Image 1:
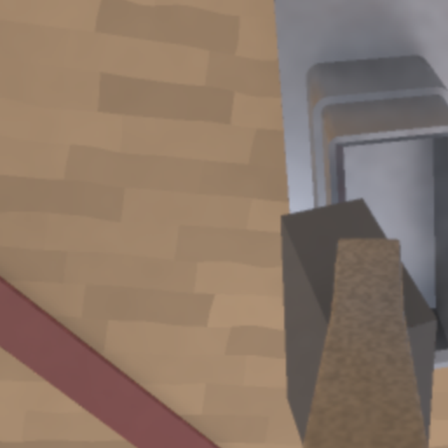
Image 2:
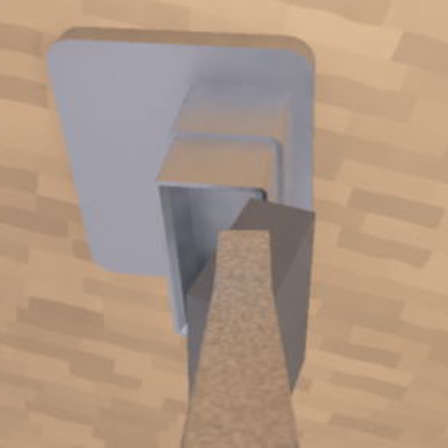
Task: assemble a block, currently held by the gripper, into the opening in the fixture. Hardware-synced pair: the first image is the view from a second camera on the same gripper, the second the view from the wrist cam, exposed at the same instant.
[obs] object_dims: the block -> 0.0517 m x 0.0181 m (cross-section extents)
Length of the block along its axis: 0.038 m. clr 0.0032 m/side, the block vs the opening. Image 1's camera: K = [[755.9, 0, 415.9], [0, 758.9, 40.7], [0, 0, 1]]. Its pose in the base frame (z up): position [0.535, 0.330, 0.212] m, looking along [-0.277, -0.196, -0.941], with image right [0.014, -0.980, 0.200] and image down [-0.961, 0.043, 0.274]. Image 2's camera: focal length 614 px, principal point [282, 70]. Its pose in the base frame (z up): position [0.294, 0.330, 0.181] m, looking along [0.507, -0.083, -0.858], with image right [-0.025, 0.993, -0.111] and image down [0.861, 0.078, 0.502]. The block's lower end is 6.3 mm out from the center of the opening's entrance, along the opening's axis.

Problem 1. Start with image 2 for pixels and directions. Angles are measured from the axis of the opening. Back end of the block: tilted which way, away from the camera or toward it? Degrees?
Toward the camera, 6°

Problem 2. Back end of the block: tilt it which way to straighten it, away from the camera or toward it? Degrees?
Away from the camera, 6°

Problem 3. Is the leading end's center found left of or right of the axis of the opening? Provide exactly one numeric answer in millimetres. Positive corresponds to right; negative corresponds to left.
+18.2

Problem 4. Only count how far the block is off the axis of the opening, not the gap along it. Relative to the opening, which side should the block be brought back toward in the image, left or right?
Left

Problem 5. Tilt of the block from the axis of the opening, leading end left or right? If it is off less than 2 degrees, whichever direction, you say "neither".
right

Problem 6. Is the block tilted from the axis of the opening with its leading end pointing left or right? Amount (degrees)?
right, 13 degrees

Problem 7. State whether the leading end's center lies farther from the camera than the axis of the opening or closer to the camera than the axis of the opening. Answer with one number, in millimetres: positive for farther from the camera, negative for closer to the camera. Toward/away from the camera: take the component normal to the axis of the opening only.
-7.7
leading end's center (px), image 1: [323, 301]
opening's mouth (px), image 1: [401, 258]
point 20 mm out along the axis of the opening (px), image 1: [419, 309]
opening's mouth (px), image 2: [216, 269]
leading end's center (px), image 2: [279, 281]
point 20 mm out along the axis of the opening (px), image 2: [201, 327]
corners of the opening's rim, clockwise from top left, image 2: [166, 191], [254, 197], [260, 336], [185, 329]
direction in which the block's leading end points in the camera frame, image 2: [0.31, -0.36, 0.88]
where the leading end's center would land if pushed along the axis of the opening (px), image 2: [281, 263]
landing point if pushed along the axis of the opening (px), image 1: [320, 285]
